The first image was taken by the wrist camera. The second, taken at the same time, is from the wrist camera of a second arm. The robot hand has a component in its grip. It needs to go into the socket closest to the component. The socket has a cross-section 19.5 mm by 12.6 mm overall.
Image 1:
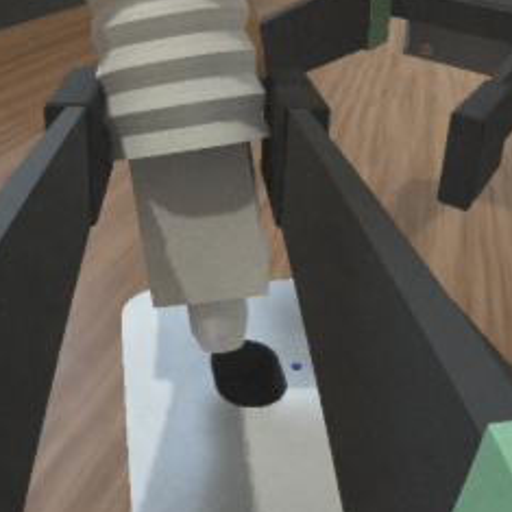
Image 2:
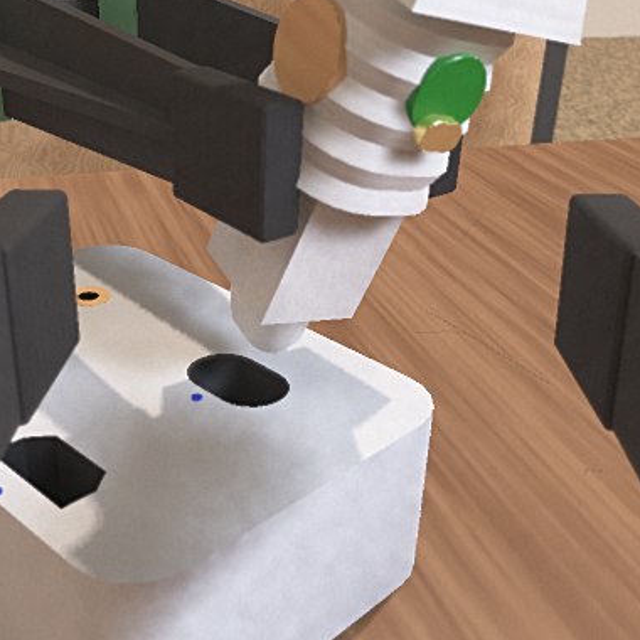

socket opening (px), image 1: x=247, y=371
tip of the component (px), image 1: x=223, y=340
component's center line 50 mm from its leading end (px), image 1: x=180, y=67
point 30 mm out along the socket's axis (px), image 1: x=257, y=235
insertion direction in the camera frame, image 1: [-0.01, 0.93, 0.37]
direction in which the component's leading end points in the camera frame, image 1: [0.16, 0.99, 0.05]
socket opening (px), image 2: x=237, y=379
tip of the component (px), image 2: x=258, y=328
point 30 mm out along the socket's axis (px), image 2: x=239, y=222
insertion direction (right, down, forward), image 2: [-0.05, 0.89, 0.46]
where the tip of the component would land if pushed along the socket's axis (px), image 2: x=257, y=369
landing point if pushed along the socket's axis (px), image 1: x=221, y=374

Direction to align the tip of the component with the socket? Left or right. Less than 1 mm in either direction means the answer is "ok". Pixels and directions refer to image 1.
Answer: right

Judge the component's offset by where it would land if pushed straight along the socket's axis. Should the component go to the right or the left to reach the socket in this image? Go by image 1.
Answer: The right

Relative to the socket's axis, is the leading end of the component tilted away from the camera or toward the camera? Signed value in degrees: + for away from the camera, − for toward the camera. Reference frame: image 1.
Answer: -17.7

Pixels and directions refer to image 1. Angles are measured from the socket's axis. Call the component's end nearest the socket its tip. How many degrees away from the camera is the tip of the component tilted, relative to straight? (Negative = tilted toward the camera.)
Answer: -17.7°

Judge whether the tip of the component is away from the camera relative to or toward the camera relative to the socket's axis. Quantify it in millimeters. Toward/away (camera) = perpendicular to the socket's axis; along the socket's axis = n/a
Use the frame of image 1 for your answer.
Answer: toward, 1.2 mm

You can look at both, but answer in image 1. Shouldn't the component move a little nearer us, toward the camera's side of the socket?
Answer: No

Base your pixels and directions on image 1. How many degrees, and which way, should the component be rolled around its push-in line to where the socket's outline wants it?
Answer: 12.2° counterclockwise.

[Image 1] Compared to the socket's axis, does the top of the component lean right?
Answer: no

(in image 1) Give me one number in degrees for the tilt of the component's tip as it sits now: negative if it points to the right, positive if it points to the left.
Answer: -11.3°

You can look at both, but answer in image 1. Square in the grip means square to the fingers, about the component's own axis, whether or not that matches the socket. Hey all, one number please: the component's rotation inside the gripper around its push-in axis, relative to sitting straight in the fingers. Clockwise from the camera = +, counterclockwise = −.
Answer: 7.3°

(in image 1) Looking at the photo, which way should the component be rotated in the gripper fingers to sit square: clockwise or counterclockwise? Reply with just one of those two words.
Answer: counterclockwise

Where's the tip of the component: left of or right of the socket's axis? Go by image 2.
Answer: right

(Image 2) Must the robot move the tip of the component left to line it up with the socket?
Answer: yes

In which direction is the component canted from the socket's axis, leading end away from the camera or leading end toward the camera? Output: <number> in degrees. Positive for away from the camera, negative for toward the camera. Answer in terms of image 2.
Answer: 9.2

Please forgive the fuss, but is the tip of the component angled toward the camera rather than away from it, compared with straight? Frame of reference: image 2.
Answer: No
